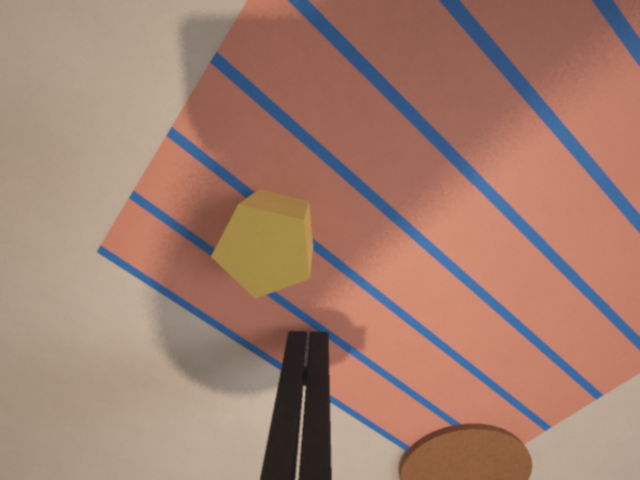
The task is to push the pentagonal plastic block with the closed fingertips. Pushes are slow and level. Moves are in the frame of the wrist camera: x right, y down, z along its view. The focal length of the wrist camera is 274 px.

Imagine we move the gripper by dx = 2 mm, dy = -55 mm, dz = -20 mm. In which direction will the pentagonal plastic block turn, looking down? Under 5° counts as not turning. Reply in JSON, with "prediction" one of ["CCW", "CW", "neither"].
{"prediction": "CCW"}

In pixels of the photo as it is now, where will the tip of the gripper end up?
[310, 242]

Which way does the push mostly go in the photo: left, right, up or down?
up
